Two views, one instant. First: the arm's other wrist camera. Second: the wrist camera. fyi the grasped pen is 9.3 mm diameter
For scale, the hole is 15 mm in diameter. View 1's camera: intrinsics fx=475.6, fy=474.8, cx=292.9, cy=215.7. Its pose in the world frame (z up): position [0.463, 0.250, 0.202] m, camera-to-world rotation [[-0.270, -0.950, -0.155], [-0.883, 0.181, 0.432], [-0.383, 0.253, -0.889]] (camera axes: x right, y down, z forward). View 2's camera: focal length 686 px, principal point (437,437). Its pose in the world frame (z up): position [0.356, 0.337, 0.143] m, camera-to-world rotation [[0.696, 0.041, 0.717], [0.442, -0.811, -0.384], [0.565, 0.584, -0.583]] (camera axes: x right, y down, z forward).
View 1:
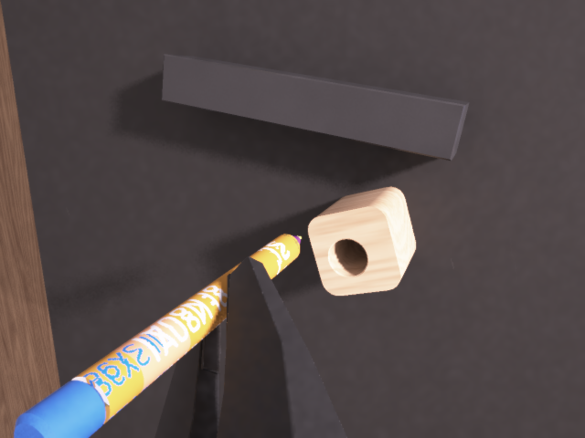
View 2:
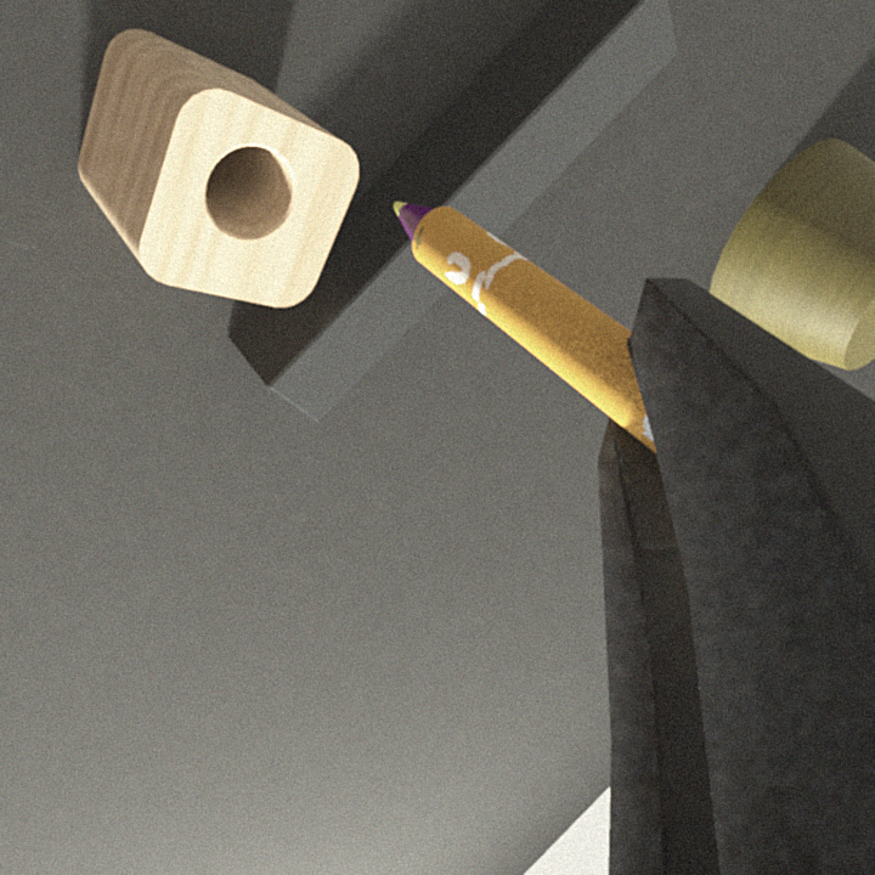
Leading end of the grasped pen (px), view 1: (300,237)
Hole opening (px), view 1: (347,258)
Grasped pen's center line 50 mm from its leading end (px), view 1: (230,291)
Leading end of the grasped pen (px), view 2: (395,204)
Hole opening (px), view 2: (251,193)
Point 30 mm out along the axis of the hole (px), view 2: (340,275)
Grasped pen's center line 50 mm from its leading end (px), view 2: (619,373)
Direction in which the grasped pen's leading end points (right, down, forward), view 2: [-0.57, -0.59, 0.57]
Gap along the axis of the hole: 16 mm
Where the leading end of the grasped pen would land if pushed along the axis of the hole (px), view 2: (346,168)
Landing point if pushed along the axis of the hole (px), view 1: (315,225)

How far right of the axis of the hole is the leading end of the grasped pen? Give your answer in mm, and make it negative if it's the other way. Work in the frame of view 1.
-13

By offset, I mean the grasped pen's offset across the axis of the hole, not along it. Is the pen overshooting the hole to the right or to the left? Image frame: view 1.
left

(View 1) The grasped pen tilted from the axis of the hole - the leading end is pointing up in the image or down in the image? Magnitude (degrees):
Down, 1°

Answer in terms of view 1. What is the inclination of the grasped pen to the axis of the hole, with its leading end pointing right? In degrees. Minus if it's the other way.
-1

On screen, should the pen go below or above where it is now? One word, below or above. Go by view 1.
below

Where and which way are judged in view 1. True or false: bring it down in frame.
True
